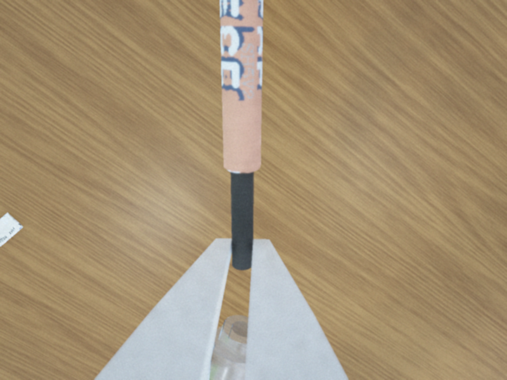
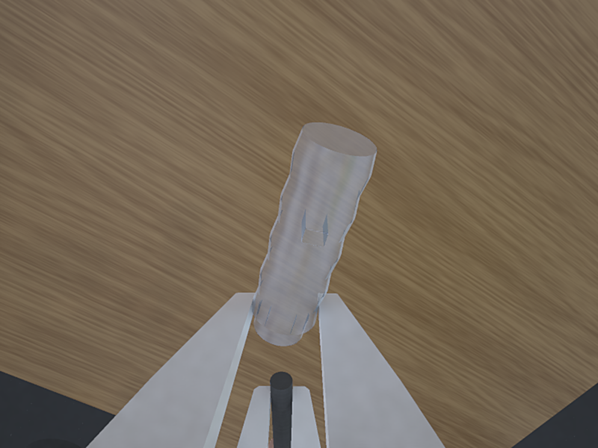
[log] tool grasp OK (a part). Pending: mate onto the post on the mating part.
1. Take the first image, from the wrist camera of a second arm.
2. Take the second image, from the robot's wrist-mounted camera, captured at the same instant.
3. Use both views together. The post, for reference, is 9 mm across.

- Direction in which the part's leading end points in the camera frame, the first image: [0.27, -0.89, -0.37]
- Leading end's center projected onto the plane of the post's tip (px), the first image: x=242, y=268
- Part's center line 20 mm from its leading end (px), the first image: x=231, y=361
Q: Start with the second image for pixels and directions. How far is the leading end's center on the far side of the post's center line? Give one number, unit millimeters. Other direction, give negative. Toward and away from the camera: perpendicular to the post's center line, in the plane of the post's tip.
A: -3.3
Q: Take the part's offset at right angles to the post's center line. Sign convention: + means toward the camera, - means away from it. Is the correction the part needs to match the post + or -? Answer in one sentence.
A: The correction is -.
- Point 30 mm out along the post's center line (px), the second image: x=279, y=324
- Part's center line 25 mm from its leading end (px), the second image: x=296, y=272
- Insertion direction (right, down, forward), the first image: [0.01, -0.92, -0.38]
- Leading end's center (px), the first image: x=242, y=328
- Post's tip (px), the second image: x=281, y=380
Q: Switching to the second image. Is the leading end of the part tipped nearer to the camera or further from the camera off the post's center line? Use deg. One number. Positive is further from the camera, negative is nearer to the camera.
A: +1
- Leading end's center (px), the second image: x=278, y=327
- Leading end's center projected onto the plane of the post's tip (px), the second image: x=280, y=387
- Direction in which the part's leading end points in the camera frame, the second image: [-0.25, 0.82, 0.51]
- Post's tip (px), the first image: x=242, y=264
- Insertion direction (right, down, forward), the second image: [0.00, 0.85, 0.52]
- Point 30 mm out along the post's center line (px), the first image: x=242, y=320
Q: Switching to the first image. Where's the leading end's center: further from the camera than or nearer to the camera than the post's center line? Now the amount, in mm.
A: 3.3 mm nearer
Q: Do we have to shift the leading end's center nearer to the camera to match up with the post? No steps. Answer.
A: No
